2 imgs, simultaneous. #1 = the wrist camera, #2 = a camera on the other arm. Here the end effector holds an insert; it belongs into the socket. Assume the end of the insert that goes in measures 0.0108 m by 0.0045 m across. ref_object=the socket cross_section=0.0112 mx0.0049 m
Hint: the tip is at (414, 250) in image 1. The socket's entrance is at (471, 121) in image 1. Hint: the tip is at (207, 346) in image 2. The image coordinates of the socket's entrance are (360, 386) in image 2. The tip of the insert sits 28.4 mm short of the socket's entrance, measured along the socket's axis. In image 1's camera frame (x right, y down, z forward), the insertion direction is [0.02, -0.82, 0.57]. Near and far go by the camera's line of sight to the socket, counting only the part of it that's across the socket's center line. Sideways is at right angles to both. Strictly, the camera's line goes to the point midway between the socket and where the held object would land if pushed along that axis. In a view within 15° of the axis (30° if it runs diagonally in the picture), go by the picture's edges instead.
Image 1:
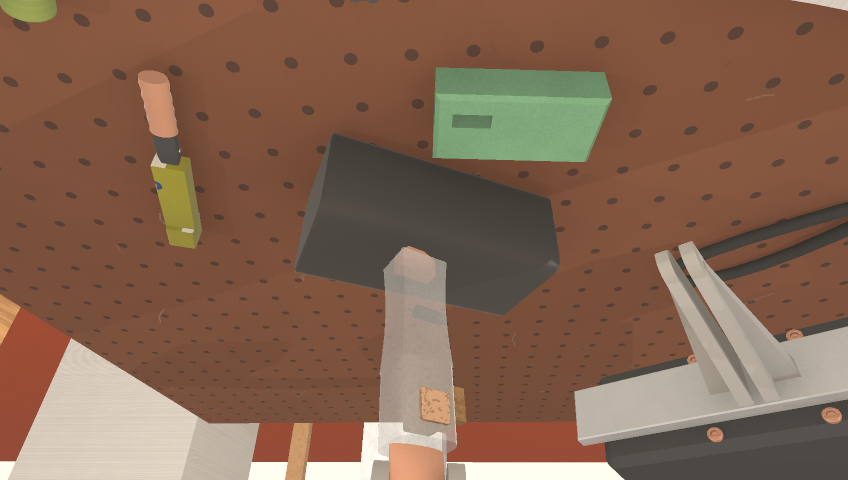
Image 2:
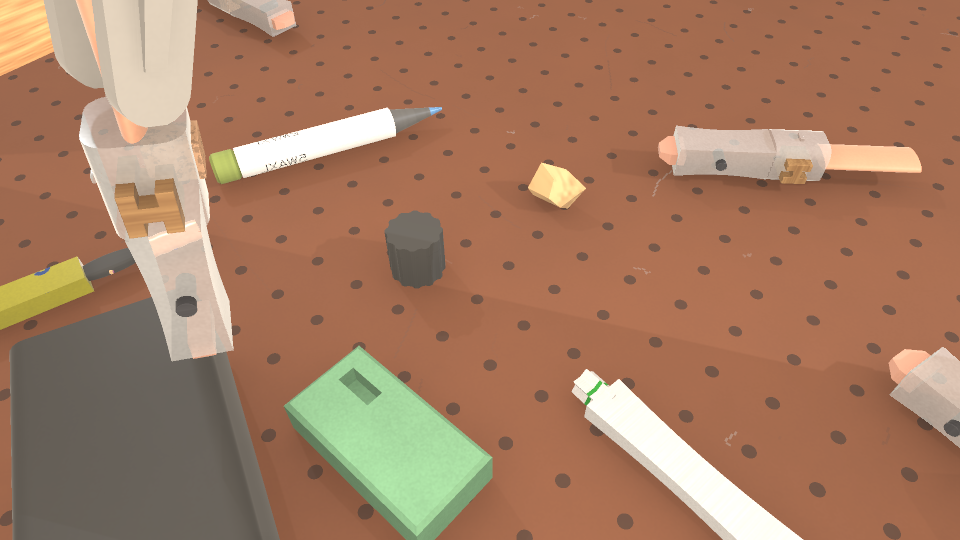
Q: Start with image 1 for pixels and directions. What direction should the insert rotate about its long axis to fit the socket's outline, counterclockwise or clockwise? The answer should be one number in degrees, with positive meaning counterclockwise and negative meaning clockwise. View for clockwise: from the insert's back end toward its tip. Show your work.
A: Across its tip, its midline runs from (406, 248) to (422, 253)
Matched to the socket, that would run from (405, 250) to (423, 250)
So it's rolled about 30° clockwise
Answer: 30
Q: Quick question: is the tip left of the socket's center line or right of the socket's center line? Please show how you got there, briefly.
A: Tip at (414, 250), socket at (471, 121)
Gap along the axis ≈ 28.4 mm
Pushed straight in, it lands at (417, 177)
Its miss has a component of 54.6 px left
Scale that way ≈ 3.3 px/mm
Offset = 54.6 / 3.3 = 16.5 mm
Answer: left
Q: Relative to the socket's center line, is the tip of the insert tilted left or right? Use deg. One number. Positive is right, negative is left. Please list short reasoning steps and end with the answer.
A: Tip at (414, 250)
50 mm back along its center line: (416, 420)
If it were straight, that would be at (408, 428)
The difference has a component of 9.6 px right
At about 4.34 px/mm, that's 9.6 / 4.34 = 2.2 mm
Its back end leans asin(2.2 / 50) = 3° that way, so its tip points left
Answer: -3
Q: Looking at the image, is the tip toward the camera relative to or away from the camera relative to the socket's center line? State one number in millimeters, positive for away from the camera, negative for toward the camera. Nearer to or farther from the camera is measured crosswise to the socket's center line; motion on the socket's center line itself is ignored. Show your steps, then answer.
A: Image 1: tip at (414, 250), socket at (471, 121)
Image 2: tip at (207, 346), socket at (360, 386)
Let g be the gap along the axis, d the offset away from image 1's camera, and s the offset to the right in image 1
s ≈ -16.6 mm
In image 1 it looks 35.4 mm out along the axis: 0.67 g + 0.74 d + 0.06 s = 35.4
In image 2 it looks 17.5 mm out along the axis: 0.55 g - 0.43 d - 0.72 s = 17.5
Solving: g = 28.4 mm, d = 23.5 mm
Answer: 23.5
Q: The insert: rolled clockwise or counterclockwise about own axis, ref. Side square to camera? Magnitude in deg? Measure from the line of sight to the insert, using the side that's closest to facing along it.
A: 30° clockwise
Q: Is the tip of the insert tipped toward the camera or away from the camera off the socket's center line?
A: away
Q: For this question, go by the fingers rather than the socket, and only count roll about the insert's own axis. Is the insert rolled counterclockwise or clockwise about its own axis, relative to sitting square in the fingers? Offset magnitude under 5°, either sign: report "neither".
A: clockwise
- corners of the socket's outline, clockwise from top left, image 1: (452, 114), (492, 115), (490, 128), (451, 127)
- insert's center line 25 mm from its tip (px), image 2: (180, 263)
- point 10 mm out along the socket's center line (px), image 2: (354, 364)
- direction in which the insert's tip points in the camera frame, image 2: [-0.09, 0.71, 0.70]
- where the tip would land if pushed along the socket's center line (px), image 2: (244, 413)
